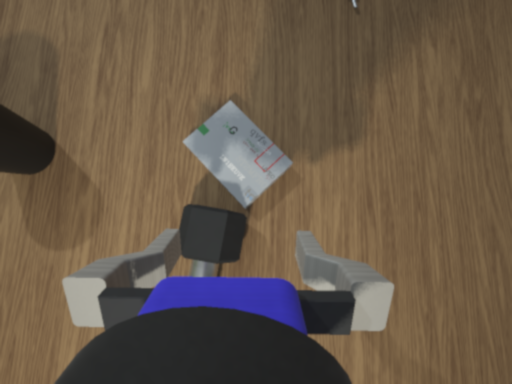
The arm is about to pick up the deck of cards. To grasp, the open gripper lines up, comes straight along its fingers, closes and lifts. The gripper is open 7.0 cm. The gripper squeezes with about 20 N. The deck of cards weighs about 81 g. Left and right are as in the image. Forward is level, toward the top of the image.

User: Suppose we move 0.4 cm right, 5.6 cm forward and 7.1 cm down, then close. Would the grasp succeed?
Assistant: No

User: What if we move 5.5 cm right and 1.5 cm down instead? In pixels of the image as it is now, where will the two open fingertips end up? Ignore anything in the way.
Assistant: (270, 240) and (374, 242)

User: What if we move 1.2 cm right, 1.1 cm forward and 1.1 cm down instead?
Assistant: (204, 224) and (310, 225)

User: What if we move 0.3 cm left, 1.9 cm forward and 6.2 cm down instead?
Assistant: (200, 214) and (279, 216)

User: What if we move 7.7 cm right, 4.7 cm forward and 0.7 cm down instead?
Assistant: (303, 169) and (408, 171)
